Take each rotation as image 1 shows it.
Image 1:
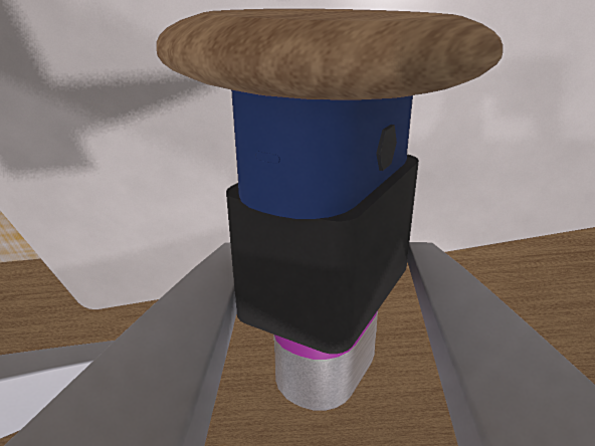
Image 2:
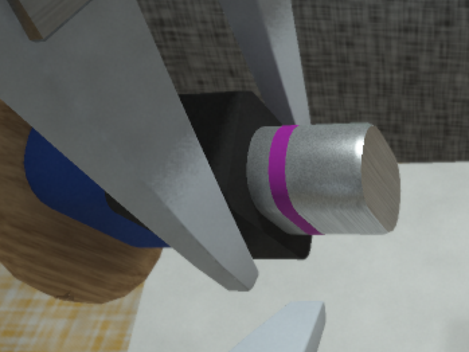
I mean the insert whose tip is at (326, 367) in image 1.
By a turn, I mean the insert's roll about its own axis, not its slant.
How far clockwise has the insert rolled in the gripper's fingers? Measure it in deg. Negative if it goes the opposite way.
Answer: 27.5

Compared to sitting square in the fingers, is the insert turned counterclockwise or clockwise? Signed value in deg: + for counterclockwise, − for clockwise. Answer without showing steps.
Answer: -27.5
